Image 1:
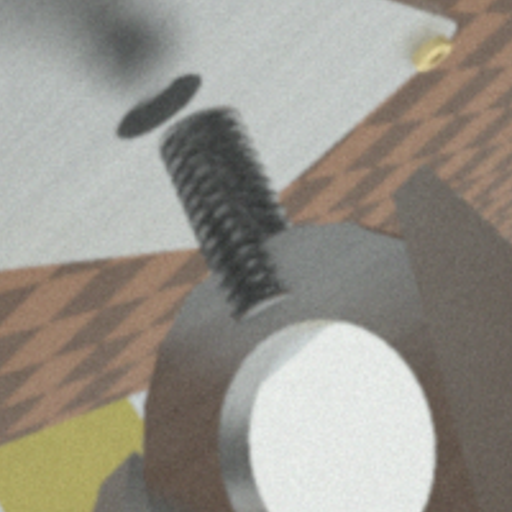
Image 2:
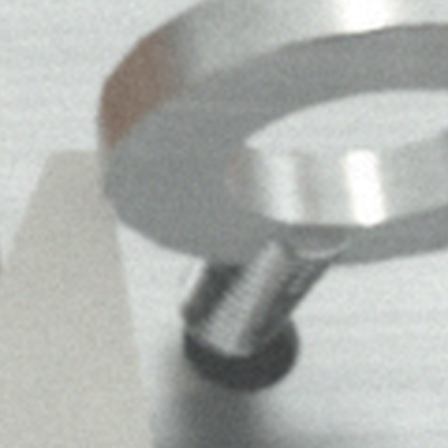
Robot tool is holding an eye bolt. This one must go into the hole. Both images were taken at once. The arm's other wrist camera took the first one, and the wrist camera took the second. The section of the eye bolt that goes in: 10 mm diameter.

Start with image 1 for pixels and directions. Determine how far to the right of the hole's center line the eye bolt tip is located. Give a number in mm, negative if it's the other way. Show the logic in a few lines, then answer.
Leading end at [198, 129], hole at [159, 107]
Gap along the axis ≈ 4.5 mm
Pushed straight in, it lands at [174, 96]
Its miss has a component of 18.6 px right
Scale that way ≈ 9.33 px/mm
Offset = 18.6 / 9.33 = 2.0 mm
Answer: +2.0

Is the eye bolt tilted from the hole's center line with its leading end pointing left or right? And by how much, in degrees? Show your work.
Leading end at [198, 129]
30 mm back along its center line: [313, 391]
If it were straight, that would be at [369, 364]
The difference has a component of 60.2 px left
At about 10.3 px/mm, that's 60.2 / 10.3 = 5.8 mm
Its rear end leans asin(5.8 / 30) = 11° that way, so its leading end points right
Answer: right, 11°

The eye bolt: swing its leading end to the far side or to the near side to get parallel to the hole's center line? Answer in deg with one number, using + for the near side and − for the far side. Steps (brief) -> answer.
If it were straight, the eye bolt would be seen about 73° from end-on
It's seen about 67° from end-on
Its rear end leans 73 - 67 = 6° to the near side, so its leading end points to the far side
Answer: +6
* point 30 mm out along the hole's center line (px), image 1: [325, 338]
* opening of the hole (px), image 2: [241, 339]
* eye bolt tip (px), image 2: [227, 305]
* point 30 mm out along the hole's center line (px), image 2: [293, 144]
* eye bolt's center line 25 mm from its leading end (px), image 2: [320, 185]
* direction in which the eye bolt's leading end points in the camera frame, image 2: [-0.25, 0.50, 0.83]
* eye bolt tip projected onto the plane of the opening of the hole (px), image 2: [220, 332]
